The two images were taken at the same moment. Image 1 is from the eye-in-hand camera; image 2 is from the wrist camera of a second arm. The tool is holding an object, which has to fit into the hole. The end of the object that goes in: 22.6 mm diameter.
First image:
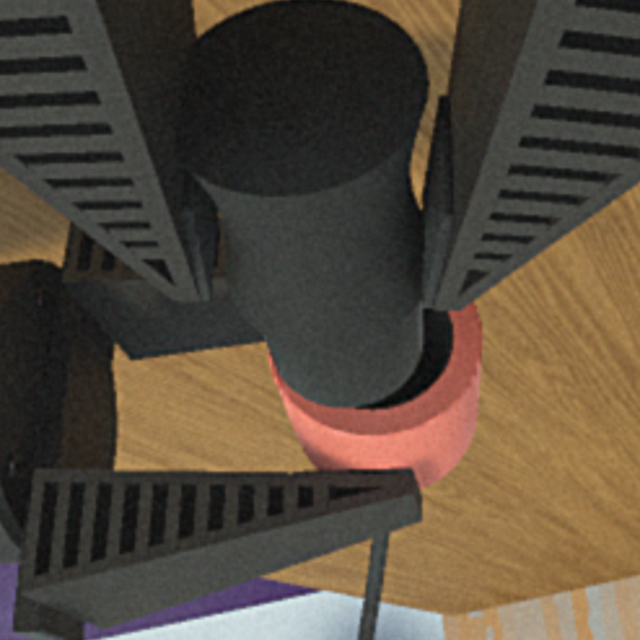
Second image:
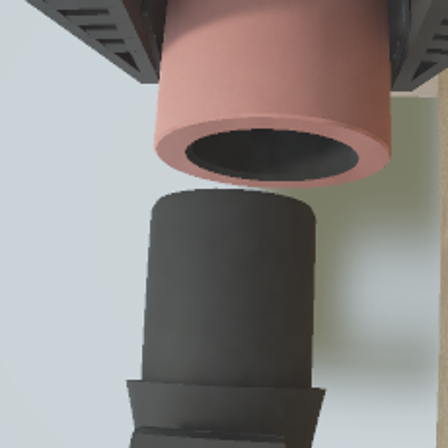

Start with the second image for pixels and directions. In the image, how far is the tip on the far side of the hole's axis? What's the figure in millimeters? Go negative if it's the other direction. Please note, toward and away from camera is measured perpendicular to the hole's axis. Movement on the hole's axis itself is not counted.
-3
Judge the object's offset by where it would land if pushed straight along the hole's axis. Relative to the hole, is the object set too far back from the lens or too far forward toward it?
Too far forward toward the lens, 3 mm.
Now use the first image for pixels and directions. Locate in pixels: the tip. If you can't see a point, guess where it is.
(347, 340)
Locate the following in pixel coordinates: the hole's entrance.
(374, 336)
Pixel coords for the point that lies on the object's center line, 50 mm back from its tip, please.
(301, 126)
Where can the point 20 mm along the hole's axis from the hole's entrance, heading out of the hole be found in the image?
(364, 272)
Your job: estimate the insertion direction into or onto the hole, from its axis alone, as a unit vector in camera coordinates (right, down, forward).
[0.11, 0.29, 0.95]
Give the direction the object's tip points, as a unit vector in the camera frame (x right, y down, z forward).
[0.11, 0.29, 0.95]
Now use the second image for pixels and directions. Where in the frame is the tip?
(234, 208)
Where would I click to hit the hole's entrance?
(272, 158)
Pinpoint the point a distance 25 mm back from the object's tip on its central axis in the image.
(225, 392)
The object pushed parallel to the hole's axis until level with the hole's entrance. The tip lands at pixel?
(237, 150)
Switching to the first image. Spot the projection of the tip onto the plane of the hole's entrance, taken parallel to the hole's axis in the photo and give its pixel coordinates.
(352, 365)
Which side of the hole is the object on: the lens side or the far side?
the lens side
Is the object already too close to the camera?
Yes
